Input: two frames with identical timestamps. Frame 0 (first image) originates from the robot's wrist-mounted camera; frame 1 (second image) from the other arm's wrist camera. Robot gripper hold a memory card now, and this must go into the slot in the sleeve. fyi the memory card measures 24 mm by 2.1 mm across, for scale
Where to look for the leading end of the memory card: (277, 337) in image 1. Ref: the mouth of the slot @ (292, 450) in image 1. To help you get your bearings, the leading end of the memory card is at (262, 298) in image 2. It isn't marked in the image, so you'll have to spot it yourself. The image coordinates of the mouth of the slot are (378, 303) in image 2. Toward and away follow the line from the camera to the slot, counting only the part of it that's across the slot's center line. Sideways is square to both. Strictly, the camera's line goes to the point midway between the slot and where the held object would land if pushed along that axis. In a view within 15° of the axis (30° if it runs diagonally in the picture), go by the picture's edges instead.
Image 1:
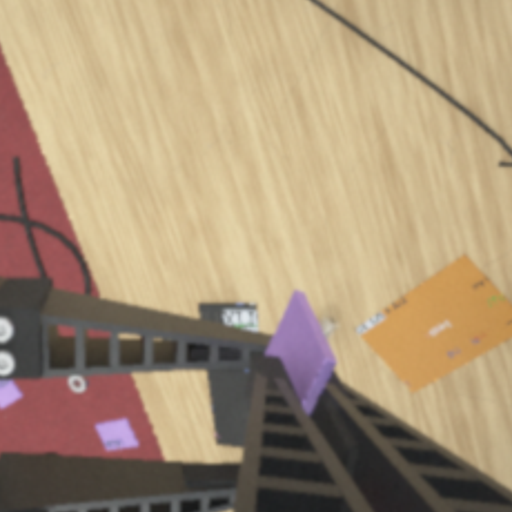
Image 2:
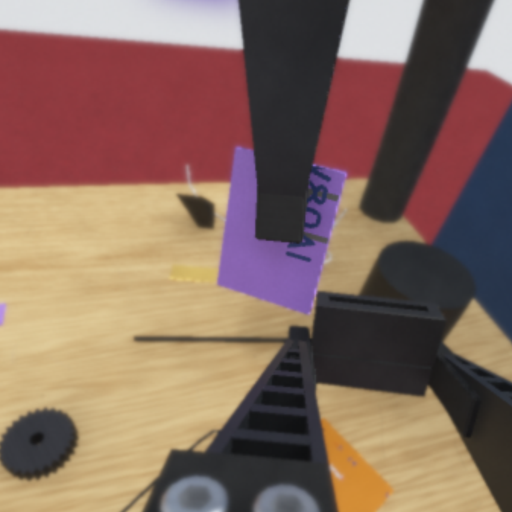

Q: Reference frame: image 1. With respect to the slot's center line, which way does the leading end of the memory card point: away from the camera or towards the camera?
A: towards

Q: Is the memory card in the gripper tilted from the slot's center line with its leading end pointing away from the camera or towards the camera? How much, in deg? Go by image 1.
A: 6° towards

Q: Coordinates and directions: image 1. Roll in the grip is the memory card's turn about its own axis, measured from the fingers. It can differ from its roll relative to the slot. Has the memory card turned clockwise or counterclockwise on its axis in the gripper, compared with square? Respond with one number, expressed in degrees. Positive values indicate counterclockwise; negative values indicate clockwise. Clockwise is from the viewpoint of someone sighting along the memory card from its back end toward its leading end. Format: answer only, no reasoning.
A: -12

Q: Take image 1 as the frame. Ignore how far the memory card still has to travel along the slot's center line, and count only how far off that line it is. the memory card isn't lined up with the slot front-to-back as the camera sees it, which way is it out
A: forward, toward the camera

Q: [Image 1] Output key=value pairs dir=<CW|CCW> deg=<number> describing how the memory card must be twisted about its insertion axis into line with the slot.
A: dir=CCW deg=12

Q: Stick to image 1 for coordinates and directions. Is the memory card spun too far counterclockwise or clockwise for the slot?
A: Clockwise

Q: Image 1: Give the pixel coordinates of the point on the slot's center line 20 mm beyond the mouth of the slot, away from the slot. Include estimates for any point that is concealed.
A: (310, 499)

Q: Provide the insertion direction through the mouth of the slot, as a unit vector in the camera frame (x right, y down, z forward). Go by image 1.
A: [0.07, -0.29, 0.96]

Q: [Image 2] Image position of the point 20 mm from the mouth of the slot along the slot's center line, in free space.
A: (393, 226)

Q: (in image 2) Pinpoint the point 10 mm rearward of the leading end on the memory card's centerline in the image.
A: (270, 259)

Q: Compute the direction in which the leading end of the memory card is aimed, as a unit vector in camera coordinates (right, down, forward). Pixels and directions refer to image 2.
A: [-0.19, 0.89, 0.42]

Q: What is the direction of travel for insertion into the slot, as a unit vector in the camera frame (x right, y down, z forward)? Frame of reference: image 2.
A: [-0.07, 0.91, 0.41]

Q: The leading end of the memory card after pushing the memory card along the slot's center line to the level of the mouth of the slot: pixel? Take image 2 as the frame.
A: (262, 304)

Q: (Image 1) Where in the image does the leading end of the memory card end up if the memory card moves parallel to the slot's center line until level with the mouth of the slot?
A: (276, 334)
